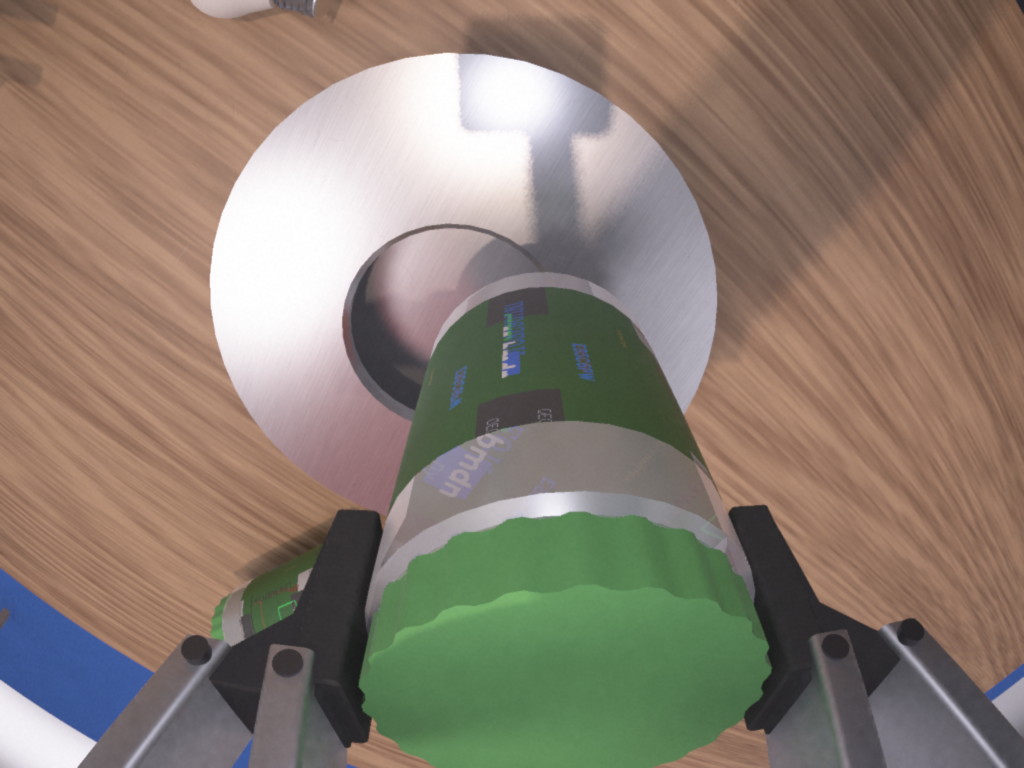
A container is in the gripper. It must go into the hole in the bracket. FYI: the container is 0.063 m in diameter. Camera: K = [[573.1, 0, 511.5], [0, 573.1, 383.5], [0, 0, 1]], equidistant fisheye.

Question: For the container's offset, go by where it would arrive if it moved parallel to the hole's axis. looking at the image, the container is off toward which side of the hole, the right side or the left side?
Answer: the right side

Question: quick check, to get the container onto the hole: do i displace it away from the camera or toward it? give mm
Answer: away from the camera, 3.5 mm
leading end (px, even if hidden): [540, 375]
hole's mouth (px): [452, 335]
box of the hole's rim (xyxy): [347, 230, 560, 425]
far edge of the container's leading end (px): [530, 459]
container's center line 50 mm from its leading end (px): [550, 488]
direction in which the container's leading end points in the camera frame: [0.00, -0.48, 0.87]
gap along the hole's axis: 30.9 mm
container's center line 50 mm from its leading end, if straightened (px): [550, 488]
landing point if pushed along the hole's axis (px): [536, 331]
